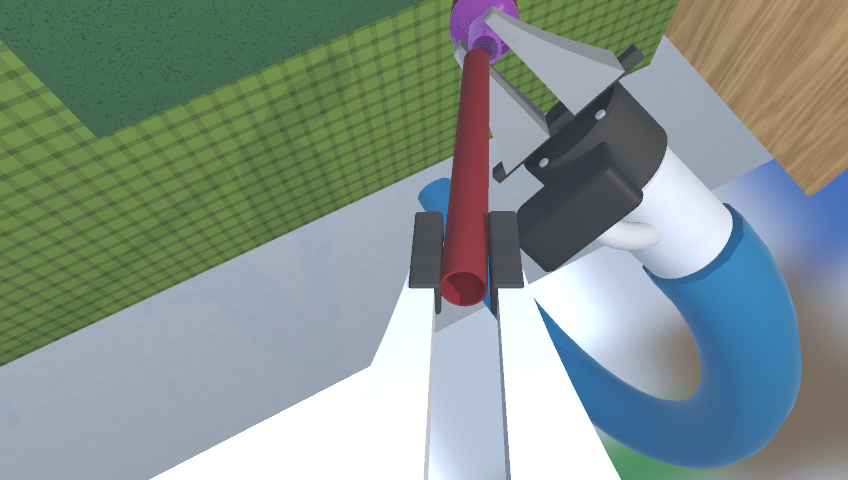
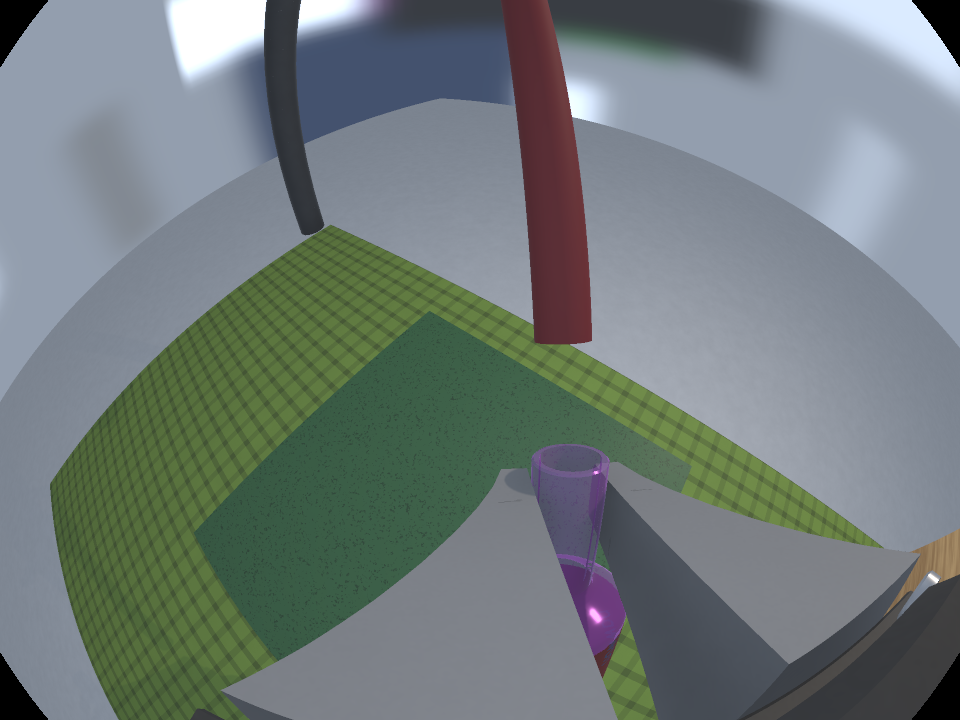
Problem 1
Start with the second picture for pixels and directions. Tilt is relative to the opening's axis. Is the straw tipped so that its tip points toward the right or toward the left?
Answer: Its tip points toward the right.
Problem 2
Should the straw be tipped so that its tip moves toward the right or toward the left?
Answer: Its tip should move toward the left.
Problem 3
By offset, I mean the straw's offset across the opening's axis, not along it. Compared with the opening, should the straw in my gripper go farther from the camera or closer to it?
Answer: It should go closer to the camera.
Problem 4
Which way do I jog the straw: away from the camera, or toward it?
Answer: toward
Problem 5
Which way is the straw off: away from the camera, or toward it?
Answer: away
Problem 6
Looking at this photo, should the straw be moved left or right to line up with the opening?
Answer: It should be moved right.
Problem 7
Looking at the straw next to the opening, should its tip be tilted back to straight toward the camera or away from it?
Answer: Its tip should be tilted back toward the camera.
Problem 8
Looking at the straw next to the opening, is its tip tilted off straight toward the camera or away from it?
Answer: Its tip is tilted off away from the camera.
